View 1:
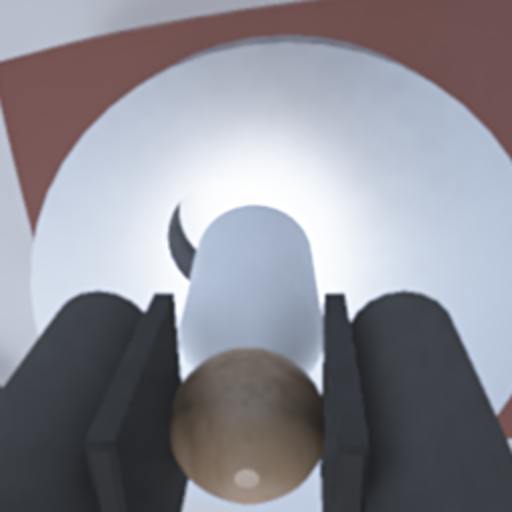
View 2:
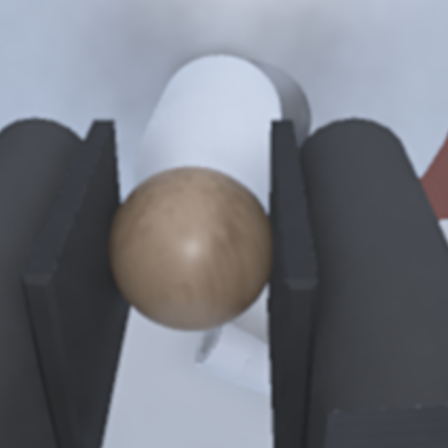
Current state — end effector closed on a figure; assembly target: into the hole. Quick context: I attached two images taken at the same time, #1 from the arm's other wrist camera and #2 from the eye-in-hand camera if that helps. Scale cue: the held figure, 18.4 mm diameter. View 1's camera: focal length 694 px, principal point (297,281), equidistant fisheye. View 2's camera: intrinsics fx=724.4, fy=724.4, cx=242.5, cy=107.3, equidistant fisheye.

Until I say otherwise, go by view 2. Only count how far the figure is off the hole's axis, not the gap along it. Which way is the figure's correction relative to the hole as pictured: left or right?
Right
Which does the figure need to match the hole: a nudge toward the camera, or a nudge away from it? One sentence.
It needs a nudge away from the camera.
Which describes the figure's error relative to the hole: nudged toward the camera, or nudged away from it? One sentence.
It's nudged toward the camera.
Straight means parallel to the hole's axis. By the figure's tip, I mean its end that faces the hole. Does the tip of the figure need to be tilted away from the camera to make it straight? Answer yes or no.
no
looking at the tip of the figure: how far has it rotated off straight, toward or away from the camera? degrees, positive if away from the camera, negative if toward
+2°
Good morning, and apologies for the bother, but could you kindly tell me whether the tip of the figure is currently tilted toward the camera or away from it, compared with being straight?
Away
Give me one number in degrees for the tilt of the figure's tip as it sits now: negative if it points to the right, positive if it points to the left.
-2°
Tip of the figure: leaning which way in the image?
Right
